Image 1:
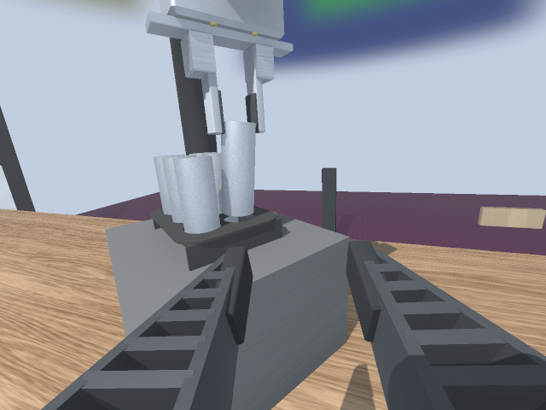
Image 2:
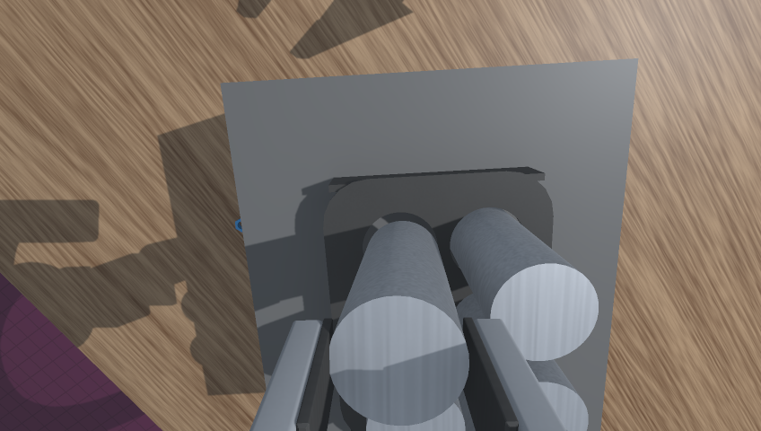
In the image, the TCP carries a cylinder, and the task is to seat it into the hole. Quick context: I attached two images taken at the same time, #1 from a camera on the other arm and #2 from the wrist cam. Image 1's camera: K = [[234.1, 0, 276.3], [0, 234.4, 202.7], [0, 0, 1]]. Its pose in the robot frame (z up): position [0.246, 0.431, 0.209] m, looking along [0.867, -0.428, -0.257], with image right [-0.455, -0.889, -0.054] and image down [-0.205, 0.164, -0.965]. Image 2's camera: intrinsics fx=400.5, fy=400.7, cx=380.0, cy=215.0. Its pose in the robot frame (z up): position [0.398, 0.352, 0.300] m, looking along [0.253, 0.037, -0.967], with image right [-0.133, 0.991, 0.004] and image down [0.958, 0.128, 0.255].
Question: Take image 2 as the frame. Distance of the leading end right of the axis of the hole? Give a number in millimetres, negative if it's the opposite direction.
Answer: 0.5
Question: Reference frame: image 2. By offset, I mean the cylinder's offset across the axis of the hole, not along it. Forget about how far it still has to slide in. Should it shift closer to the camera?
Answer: Yes
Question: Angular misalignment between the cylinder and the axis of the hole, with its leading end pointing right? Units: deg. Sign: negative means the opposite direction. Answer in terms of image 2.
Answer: 3
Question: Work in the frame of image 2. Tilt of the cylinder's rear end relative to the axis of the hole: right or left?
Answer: left
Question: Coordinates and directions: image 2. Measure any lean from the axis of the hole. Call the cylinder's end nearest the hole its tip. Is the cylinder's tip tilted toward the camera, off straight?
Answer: No.
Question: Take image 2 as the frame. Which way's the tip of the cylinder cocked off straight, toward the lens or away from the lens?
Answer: Away
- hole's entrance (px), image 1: (240, 216)
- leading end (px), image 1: (238, 211)
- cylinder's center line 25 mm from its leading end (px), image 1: (238, 185)
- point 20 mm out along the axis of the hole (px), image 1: (238, 196)
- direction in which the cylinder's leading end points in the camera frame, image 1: [-0.05, 0.96, 0.28]
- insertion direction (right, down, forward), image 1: [0.05, 0.96, 0.26]
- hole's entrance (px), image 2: (400, 248)
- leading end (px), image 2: (402, 256)
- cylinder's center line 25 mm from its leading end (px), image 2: (401, 276)
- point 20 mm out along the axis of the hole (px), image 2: (403, 267)
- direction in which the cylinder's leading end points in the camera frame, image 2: [0.07, -0.18, 0.98]
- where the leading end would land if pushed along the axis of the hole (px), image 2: (401, 252)
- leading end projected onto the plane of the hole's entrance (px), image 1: (238, 216)
